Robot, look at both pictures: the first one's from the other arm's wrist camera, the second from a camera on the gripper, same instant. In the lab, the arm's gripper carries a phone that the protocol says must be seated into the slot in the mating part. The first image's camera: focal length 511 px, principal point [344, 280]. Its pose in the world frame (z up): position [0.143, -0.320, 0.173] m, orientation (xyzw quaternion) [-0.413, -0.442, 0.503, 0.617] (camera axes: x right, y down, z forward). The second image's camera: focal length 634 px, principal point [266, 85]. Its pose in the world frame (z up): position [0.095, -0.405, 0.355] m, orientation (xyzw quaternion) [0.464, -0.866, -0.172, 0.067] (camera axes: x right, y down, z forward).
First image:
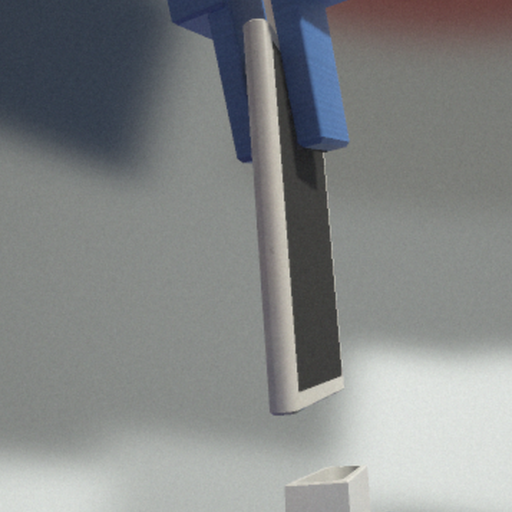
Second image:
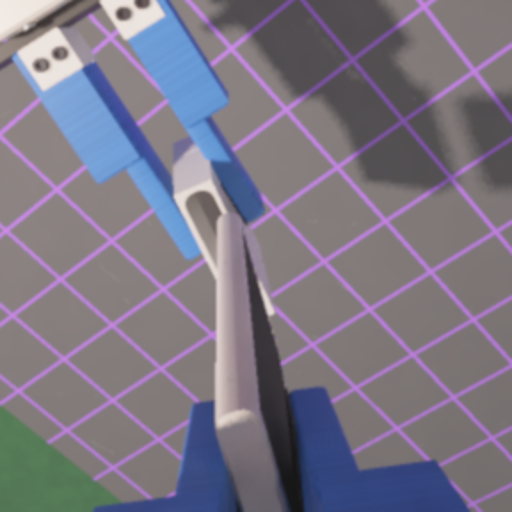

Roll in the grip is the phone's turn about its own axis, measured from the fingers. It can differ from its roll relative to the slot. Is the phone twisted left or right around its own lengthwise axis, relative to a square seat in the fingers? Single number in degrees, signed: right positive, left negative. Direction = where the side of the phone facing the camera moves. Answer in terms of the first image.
10
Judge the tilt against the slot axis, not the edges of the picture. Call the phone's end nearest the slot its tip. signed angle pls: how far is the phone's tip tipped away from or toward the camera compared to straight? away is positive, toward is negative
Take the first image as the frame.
+10°
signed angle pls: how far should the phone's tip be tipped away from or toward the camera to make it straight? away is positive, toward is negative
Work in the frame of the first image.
-10°
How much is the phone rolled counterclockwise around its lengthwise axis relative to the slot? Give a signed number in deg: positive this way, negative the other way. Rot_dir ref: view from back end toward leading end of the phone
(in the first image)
-8
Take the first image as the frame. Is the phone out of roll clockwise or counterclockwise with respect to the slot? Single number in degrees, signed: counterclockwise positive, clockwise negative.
-8
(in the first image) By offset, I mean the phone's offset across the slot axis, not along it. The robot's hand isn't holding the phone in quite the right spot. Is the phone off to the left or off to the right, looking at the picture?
It's off to the left.
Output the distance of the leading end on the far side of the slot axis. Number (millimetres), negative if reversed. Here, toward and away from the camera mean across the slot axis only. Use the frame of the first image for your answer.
3
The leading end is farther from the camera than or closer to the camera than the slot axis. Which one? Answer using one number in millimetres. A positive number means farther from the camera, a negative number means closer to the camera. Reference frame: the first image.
3
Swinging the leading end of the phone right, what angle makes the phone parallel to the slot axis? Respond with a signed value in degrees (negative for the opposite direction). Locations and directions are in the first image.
-2
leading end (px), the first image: [312, 400]
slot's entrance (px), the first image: [334, 472]
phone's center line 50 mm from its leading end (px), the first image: [300, 237]
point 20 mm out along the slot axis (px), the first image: [330, 400]
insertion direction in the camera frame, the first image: [0.07, 0.95, -0.29]
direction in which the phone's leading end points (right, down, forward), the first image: [0.09, 0.99, -0.11]
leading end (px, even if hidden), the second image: [249, 288]
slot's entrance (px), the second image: [227, 257]
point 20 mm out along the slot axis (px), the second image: [231, 289]
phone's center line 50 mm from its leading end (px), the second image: [257, 371]
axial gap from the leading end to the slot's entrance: 21 mm
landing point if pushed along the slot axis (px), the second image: [242, 255]
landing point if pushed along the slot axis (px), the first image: [316, 473]
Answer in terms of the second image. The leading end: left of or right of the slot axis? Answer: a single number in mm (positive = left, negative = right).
-6
